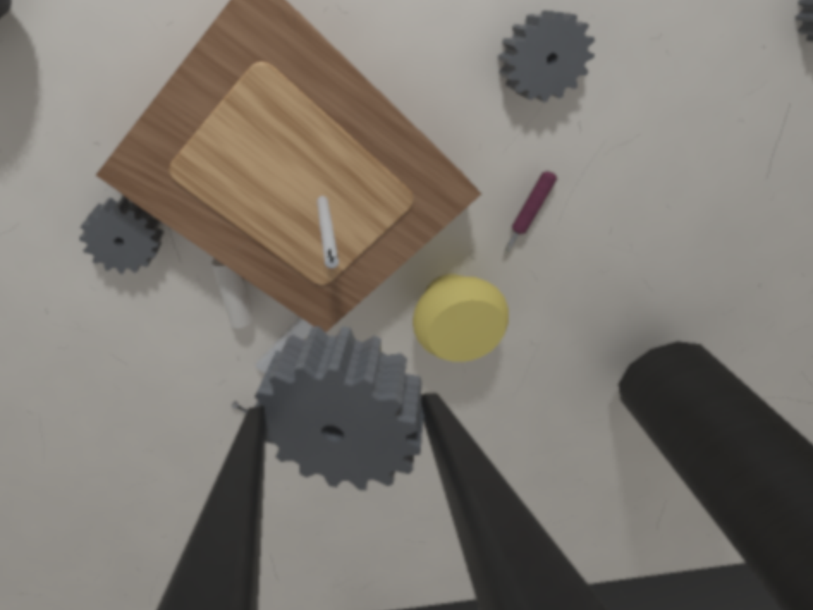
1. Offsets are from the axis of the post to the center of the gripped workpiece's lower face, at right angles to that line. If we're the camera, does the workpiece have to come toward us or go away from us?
away from us
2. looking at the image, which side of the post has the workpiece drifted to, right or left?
left
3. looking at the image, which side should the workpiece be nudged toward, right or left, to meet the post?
right
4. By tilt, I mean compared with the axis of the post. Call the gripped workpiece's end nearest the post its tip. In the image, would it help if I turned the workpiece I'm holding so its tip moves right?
No
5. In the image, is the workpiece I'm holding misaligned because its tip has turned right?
Yes
